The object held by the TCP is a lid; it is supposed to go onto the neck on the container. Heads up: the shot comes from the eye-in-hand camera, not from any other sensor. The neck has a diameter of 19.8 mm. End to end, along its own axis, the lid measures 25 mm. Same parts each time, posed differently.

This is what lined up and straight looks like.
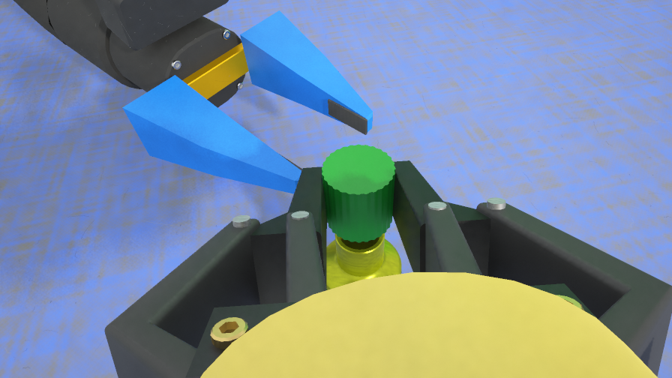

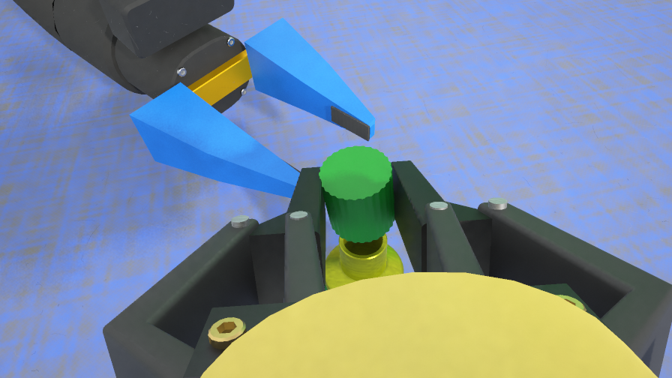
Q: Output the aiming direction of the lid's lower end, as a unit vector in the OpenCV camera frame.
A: [0.15, 0.65, 0.75]

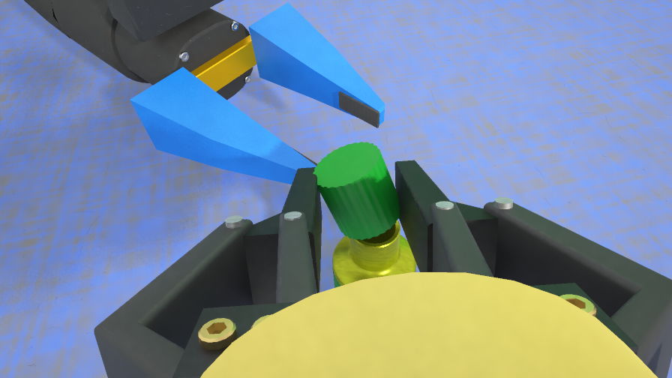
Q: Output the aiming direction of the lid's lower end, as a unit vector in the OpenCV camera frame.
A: [0.38, 0.75, 0.55]
